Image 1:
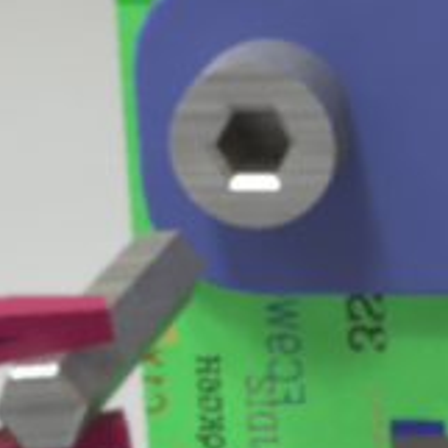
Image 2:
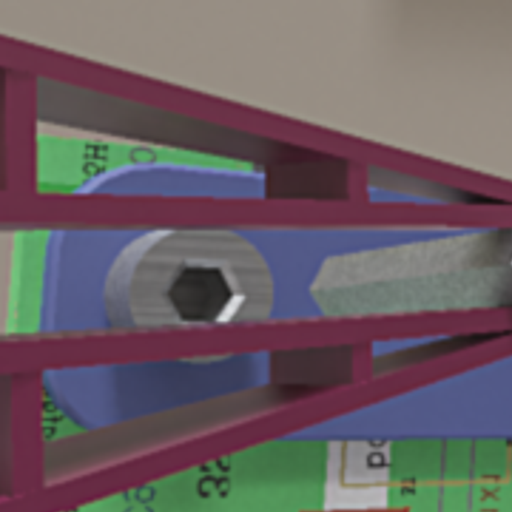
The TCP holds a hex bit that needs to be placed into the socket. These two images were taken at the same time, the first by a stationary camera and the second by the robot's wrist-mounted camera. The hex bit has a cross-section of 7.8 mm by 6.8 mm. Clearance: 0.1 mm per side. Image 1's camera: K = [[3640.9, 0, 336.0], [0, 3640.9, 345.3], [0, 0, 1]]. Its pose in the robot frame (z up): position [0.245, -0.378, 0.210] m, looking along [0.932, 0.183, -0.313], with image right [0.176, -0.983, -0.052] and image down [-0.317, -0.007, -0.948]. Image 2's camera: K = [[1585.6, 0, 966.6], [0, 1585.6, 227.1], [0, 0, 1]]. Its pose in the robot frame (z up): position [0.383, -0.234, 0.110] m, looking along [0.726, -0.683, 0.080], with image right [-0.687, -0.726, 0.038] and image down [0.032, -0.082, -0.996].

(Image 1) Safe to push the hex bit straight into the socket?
Not yet. Swing the hex bit's back end 3 deg down in the image, pivoting on its tip. Twist it 5 deg clockwise, as seen from its back end. Move the hex bit 0.6 mm left. Then push it straight in.
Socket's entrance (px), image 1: (251, 146)
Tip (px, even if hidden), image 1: (165, 266)
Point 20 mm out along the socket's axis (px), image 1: (210, 201)
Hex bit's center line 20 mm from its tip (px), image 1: (113, 325)
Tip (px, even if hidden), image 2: (344, 289)
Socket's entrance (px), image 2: (203, 294)
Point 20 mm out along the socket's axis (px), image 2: (261, 293)
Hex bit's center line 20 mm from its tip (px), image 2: (427, 278)
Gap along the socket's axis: 42.6 mm
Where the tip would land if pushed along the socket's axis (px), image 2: (208, 290)
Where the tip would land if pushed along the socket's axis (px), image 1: (257, 142)
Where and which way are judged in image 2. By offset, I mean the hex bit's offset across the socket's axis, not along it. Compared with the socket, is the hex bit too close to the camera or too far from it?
Too far
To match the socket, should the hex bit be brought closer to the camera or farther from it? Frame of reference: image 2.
Closer
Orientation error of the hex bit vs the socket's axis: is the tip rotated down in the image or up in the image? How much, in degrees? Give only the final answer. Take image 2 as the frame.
Down, 3 deg
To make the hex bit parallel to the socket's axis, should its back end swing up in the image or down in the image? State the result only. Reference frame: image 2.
Down
